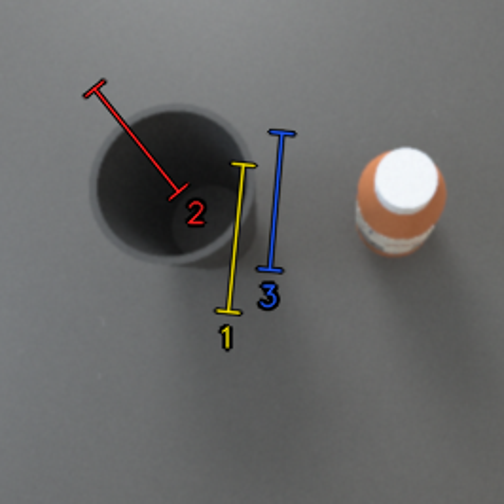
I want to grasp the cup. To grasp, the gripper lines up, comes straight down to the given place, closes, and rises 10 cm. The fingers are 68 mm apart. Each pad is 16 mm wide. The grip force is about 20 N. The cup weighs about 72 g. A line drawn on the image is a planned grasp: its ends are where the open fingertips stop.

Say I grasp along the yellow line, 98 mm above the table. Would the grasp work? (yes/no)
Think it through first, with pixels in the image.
Open fingertips: [228, 311] and [243, 164]
Way in: a finger hits the cup at [246, 159].
Answer: no
